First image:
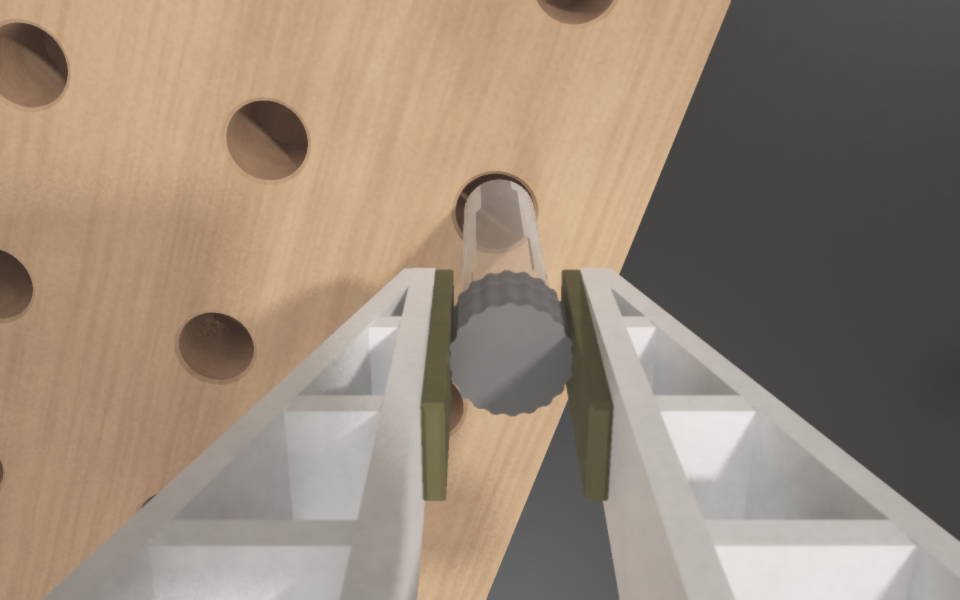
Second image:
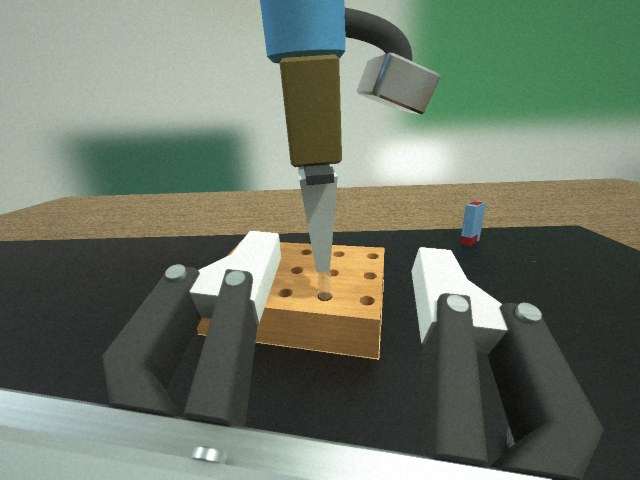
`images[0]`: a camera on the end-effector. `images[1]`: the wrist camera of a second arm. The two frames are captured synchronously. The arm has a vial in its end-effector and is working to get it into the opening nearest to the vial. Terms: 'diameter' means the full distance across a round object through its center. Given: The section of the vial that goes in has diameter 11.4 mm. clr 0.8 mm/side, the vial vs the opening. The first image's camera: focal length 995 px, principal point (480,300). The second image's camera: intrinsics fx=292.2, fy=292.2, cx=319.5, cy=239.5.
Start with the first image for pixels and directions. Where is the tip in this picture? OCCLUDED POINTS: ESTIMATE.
(499,211)
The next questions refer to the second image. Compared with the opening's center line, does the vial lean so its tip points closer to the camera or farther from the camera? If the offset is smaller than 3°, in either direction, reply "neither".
neither
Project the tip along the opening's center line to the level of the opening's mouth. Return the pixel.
(325,296)
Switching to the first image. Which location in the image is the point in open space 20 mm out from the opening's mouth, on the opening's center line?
(496,256)
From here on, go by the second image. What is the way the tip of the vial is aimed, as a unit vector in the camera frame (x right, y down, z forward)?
[0.06, 0.88, 0.48]
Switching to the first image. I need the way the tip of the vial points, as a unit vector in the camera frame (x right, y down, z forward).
[-0.01, -0.39, 0.92]
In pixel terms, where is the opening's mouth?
(495,213)
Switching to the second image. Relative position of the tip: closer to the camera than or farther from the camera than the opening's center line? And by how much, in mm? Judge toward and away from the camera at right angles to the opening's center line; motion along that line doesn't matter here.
Closer, 0.6 mm
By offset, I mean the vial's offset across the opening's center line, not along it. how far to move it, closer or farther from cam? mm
farther, 0.6 mm
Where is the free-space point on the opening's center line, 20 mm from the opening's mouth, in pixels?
(323,278)
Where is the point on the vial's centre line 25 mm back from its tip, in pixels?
(323,273)
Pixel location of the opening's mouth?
(324,296)
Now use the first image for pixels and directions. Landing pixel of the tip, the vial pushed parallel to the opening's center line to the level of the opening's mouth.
(499,211)
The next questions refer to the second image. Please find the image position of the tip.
(325,296)
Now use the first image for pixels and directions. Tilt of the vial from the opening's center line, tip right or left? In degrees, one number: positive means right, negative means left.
0
